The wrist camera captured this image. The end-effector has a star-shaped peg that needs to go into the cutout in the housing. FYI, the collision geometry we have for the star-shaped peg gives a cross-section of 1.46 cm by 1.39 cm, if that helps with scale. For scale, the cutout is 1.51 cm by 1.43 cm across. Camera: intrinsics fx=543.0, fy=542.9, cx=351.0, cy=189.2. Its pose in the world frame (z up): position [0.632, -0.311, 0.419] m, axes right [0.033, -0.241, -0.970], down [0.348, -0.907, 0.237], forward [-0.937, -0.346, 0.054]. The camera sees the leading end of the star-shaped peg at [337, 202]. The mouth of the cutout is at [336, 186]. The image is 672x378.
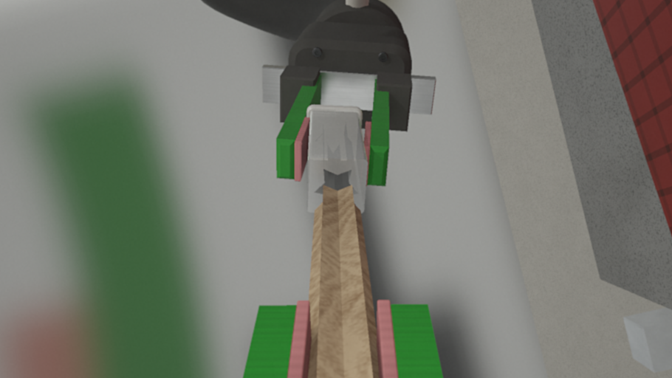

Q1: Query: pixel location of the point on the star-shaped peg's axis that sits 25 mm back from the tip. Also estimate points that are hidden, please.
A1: [338, 237]
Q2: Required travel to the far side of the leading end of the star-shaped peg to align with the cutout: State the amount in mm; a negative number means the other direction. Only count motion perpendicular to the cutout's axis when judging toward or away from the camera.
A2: 0.0
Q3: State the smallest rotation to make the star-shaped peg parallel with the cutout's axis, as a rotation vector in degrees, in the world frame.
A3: [0, -1, -6]
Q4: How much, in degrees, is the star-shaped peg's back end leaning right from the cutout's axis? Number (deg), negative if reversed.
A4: -1
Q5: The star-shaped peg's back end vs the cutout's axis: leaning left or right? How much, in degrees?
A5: 1° left
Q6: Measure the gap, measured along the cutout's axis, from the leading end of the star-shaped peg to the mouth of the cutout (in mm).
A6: 11.2
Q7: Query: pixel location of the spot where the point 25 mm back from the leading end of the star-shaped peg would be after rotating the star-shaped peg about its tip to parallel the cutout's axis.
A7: [340, 245]
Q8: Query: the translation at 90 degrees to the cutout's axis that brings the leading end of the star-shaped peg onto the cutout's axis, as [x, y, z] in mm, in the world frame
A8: [0.0, 0.0, 0.0]
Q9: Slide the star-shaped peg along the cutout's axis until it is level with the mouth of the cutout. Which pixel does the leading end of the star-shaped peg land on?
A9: [336, 186]
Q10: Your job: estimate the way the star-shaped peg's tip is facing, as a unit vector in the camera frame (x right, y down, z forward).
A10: [-0.04, -0.36, 0.93]
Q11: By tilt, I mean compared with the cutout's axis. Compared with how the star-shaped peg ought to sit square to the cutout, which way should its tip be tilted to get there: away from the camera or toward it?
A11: Toward it
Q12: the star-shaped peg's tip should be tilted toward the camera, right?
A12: yes
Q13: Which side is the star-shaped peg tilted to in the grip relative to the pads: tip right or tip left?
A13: Left
